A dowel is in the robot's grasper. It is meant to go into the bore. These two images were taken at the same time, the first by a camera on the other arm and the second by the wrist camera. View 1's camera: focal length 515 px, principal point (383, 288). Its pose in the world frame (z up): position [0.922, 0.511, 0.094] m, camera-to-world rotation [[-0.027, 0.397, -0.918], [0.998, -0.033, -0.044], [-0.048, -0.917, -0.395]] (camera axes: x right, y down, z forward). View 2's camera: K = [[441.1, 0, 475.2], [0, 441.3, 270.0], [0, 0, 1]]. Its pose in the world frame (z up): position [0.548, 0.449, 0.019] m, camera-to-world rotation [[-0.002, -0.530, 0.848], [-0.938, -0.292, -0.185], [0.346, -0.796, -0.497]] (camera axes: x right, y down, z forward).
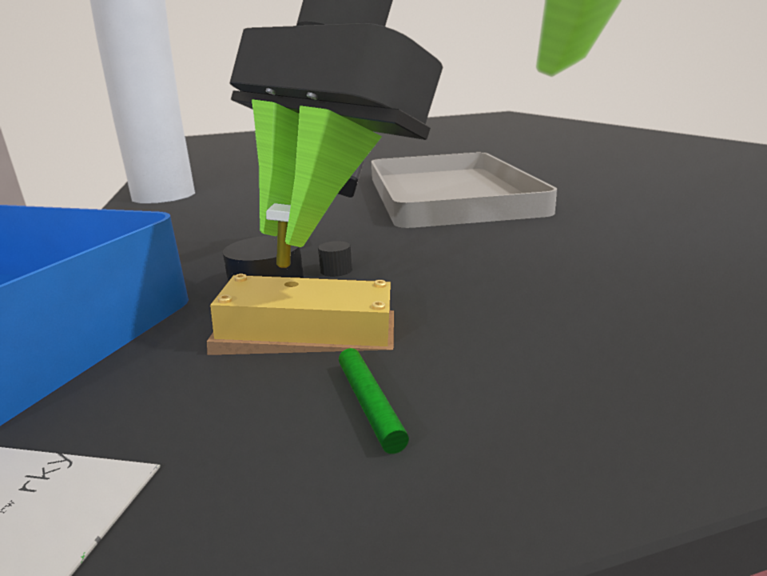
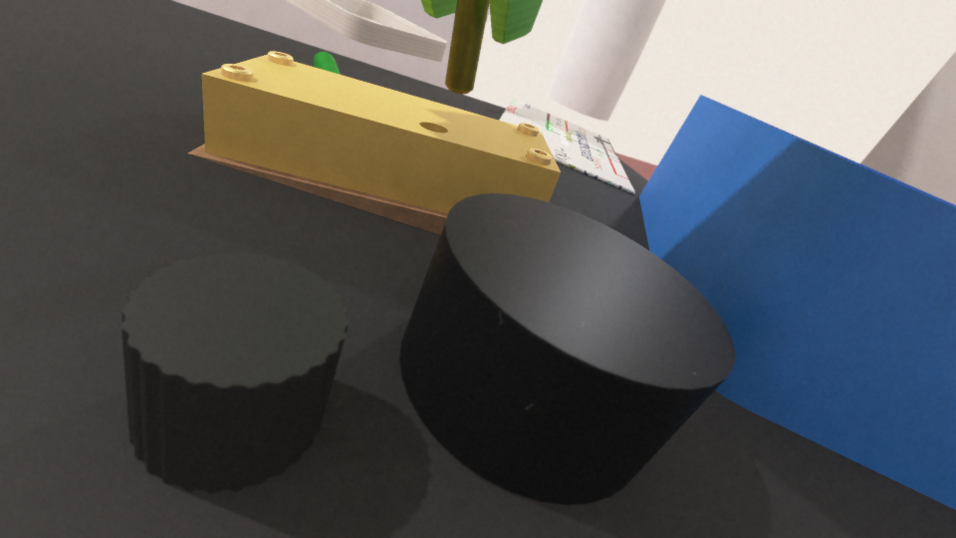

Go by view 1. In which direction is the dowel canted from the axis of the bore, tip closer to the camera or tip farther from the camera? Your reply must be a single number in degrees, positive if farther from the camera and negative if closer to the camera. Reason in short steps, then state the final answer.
If it were straight, the dowel would be seen about 69° from end-on
It's seen about 71° from end-on
Its tail end leans 71 - 69 = 2° farther from the camera, so its tip points closer to the camera
So: -2
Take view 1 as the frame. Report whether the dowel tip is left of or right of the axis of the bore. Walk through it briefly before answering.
Tip at (283, 266), bore at (291, 284)
Gap along the axis ≈ 10.4 mm
Pushed straight in, it lands at (284, 284)
Its miss has a component of 7.4 px left
Scale that way ≈ 1.88 px/mm
Offset = 7.4 / 1.88 = 3.9 mm
So: Left
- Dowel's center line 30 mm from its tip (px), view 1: (285, 210)
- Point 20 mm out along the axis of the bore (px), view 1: (290, 249)
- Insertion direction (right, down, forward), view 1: [-0.03, 0.92, 0.40]
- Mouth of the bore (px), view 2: (433, 127)
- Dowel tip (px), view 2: (458, 91)
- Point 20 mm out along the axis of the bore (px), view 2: (452, 45)
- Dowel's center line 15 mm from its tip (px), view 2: (469, 24)
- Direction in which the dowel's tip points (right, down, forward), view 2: [-0.19, 0.81, 0.56]
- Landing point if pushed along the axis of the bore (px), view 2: (448, 131)
